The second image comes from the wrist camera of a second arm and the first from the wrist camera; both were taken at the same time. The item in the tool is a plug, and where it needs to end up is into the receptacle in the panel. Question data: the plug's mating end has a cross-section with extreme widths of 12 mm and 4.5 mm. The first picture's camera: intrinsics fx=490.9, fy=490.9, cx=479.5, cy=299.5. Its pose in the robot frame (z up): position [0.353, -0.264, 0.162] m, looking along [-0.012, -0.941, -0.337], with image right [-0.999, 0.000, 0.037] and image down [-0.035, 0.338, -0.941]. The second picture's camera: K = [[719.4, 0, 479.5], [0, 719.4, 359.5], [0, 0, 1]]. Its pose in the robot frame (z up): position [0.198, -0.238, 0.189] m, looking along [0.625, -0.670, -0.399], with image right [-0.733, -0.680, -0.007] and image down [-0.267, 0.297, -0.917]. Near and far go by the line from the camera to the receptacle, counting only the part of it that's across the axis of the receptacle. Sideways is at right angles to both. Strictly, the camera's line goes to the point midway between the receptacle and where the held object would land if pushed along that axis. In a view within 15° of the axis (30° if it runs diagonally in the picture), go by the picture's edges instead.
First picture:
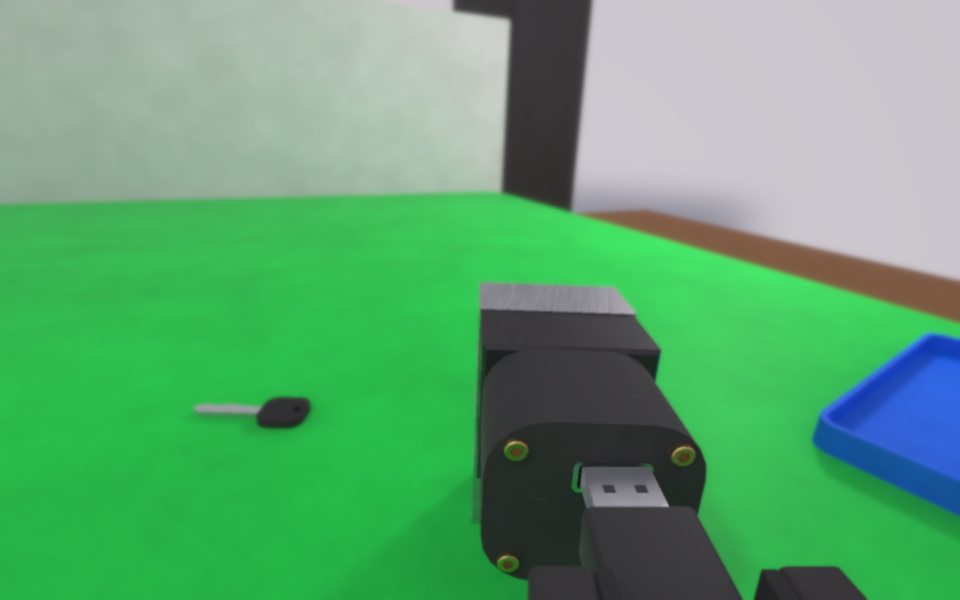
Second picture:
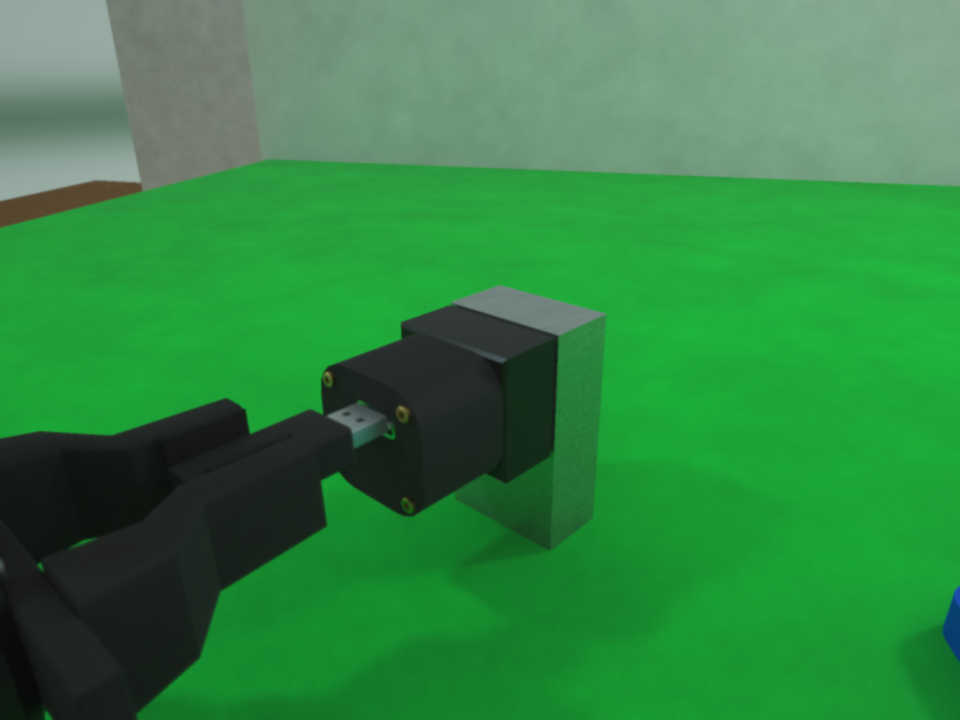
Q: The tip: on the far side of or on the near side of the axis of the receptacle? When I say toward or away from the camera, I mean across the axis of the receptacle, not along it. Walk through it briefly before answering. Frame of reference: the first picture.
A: The first picture: tip at (614, 476), receptacle at (612, 478)
The second picture: tip at (372, 417), receptacle at (375, 419)
Let g be the gap along the axis, d the offset away from the first picture's camera, and s the offset to the right in the first picture
s ≈ 0.5 mm
In the first picture it looks -0.1 mm out along the axis: 0.67 g + 0.75 d = -0.1
In the second picture it looks -0.9 mm across the axis (down is positive): 0.99 d + 0.17 s = -0.9
Solving: g = 1.0 mm, d = -1.0 mm
=> Near side
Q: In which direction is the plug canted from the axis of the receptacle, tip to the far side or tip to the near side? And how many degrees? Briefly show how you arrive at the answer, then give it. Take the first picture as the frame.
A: If it were straight, the plug would be seen about 42° from end-on
It's seen about 42° from end-on
Its rear end leans 42 - 42 = 0°
=> 0°
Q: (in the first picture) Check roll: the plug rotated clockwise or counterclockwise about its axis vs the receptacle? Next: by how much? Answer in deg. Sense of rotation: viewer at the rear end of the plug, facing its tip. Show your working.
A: Across its tip, its midline runs from (581, 476) to (648, 476)
Matched to the receptacle, that would run from (581, 475) to (648, 477)
So it's rolled about 2° counterclockwise
=> 2° counterclockwise
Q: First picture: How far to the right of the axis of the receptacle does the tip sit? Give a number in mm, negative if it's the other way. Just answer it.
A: 0.5
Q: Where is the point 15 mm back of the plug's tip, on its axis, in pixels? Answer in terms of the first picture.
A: (640, 545)
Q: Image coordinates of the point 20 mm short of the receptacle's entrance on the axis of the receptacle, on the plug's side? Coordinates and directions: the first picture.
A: (647, 573)
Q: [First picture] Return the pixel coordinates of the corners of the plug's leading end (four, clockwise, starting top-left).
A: (581, 466), (650, 466), (647, 486), (580, 486)
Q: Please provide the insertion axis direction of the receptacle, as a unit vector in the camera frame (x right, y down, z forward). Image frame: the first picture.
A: [0.00, -0.34, 0.94]
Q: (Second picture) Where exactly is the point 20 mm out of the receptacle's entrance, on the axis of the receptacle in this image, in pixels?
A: (308, 450)
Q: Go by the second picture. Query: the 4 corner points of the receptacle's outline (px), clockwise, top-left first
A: (359, 403), (391, 418), (392, 436), (361, 420)
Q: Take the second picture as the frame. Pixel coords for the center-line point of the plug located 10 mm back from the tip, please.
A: (340, 432)
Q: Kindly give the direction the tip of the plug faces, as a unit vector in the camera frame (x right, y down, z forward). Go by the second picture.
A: [0.68, -0.31, 0.67]
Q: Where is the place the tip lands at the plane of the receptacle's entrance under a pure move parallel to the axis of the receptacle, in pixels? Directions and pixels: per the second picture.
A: (375, 415)
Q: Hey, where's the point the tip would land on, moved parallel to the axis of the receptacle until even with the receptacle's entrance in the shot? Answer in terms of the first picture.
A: (613, 472)
